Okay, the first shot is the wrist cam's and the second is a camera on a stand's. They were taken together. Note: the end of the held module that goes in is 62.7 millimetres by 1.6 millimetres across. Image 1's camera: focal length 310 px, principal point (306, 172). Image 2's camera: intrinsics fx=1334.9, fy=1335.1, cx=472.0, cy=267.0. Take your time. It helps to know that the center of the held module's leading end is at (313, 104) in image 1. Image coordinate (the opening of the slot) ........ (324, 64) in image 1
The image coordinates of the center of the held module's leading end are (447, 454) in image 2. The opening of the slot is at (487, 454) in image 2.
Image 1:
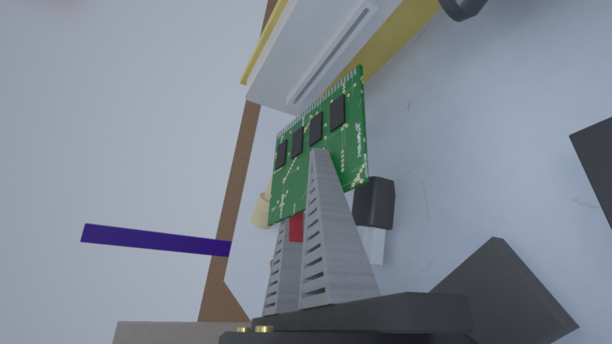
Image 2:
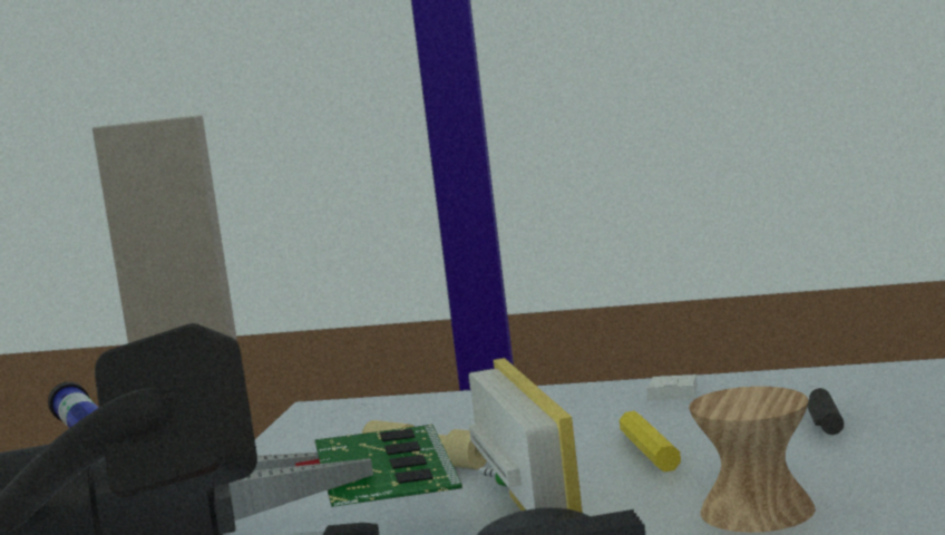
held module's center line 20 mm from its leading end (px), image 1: (311, 140)
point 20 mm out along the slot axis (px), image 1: (325, 98)
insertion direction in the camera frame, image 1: [0.00, -0.89, 0.46]
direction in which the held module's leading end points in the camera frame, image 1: [0.04, -0.89, 0.46]
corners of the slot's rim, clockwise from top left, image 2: (471, 432), (505, 474), (506, 479), (471, 436)
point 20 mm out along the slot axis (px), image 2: (439, 463)
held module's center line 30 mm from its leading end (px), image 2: (375, 464)
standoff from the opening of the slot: 14.6 mm
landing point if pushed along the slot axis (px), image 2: (481, 448)
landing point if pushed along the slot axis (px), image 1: (312, 81)

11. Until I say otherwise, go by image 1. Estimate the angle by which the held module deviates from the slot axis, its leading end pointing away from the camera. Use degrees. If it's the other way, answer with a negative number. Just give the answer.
1

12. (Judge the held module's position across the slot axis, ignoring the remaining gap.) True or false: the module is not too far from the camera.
False

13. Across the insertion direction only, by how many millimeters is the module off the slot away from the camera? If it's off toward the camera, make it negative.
+10.4 mm

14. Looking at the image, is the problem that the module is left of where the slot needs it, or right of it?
It's left of it.

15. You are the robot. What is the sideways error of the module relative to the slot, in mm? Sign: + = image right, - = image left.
-5.6 mm

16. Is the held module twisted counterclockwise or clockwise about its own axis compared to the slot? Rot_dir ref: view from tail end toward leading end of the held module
clockwise

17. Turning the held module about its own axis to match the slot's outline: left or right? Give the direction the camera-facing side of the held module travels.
left

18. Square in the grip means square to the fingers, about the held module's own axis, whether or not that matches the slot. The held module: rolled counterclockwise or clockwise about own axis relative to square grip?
clockwise

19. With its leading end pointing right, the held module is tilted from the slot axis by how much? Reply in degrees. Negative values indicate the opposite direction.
3

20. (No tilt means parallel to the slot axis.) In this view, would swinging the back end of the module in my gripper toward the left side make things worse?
Yes
